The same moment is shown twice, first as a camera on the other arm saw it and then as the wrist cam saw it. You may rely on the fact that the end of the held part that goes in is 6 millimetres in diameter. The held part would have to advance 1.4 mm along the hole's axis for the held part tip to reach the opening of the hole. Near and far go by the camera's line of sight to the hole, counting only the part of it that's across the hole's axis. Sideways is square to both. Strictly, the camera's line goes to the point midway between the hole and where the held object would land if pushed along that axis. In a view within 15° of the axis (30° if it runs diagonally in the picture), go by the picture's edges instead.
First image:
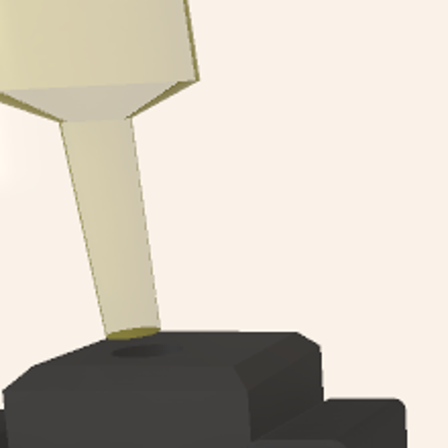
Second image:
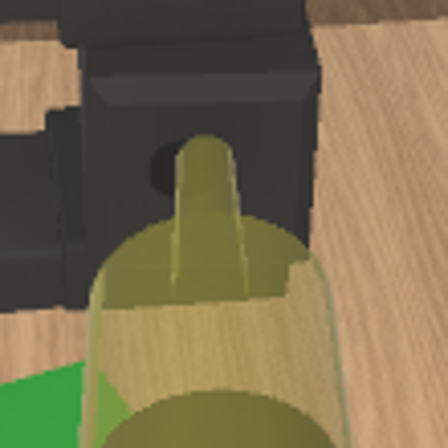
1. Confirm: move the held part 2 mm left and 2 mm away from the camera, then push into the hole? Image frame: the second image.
No. Swing the held part's rear end 3° right and 3° away from the camera, pivoting on its tip. Then make that move, and slide it straight in.
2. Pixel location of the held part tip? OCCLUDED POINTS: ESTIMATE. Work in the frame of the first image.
[133, 333]
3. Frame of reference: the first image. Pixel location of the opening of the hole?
[147, 350]
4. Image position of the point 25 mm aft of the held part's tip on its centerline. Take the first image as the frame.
[85, 60]
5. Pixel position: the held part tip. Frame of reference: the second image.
[205, 159]
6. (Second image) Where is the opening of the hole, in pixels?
[183, 170]
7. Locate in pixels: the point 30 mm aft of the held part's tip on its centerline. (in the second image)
[212, 370]
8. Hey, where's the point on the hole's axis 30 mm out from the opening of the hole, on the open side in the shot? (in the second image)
[211, 395]
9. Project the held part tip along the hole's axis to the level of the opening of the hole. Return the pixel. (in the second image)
[203, 150]
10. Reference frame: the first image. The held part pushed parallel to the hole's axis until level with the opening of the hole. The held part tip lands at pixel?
[134, 347]
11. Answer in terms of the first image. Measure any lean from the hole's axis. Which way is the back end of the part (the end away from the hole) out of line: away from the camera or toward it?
Toward it
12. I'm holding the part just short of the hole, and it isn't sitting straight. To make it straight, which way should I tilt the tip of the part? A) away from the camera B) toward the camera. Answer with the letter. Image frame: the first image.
B
